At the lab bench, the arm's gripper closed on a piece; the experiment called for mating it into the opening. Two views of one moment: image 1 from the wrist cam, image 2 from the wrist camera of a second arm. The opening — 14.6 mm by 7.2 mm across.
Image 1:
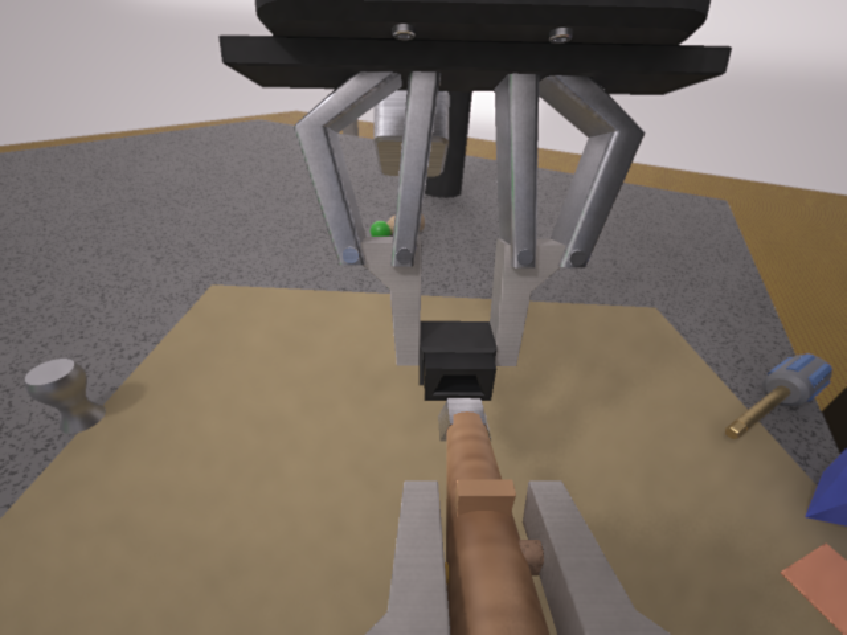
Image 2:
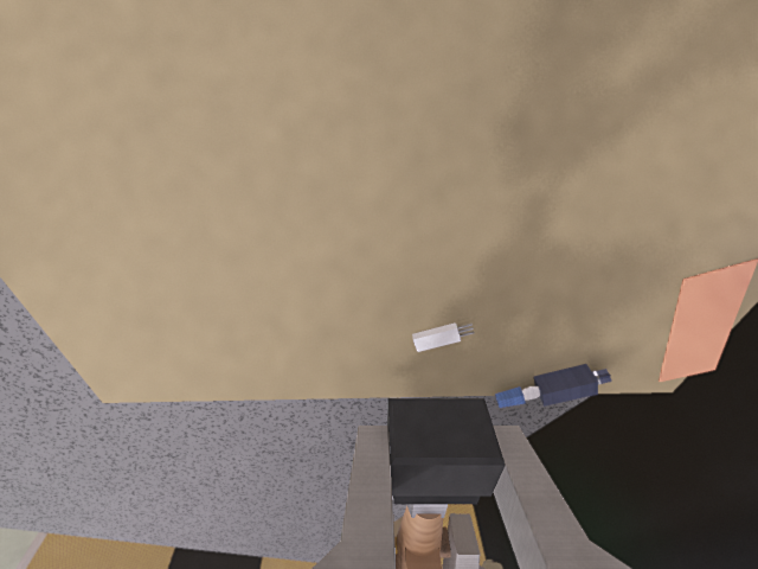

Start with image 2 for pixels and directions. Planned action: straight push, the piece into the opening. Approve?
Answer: Yes. It's lined up and straight, so push it straight in.
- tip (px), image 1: [463, 406]
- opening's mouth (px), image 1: [459, 385]
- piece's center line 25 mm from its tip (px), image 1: [475, 488]
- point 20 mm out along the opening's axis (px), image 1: [467, 439]
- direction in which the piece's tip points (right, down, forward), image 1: [-0.01, -0.55, 0.84]
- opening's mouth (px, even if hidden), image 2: [431, 476]
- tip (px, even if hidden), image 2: [429, 491]
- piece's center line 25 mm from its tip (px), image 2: [422, 525]
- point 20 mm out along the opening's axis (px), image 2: [425, 507]
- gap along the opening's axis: 8.6 mm
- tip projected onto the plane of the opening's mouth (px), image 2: [432, 476]
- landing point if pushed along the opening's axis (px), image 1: [459, 385]
